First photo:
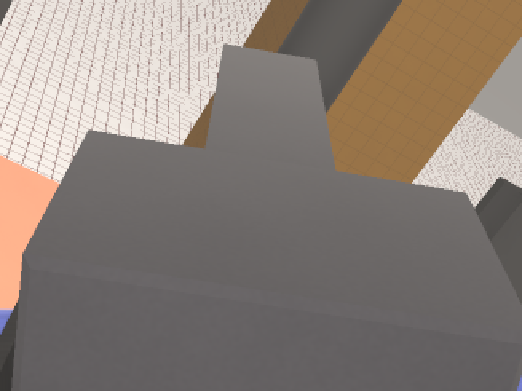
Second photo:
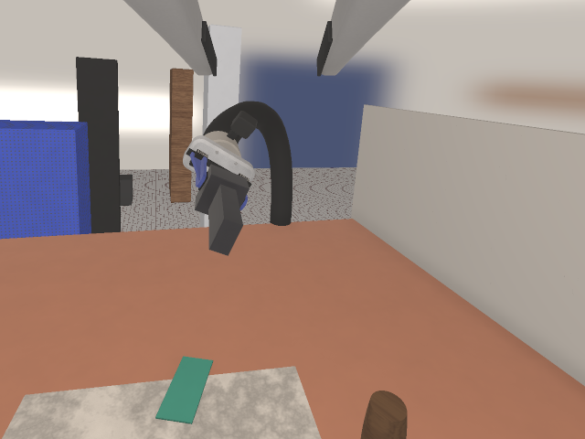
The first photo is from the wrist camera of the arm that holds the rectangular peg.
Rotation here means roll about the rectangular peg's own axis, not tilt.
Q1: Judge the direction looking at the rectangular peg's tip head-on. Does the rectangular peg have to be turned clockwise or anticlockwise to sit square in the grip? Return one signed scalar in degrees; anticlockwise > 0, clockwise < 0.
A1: -8.1
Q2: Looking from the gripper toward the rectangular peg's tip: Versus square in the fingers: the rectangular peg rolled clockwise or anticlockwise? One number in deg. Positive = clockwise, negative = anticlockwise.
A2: 8.1
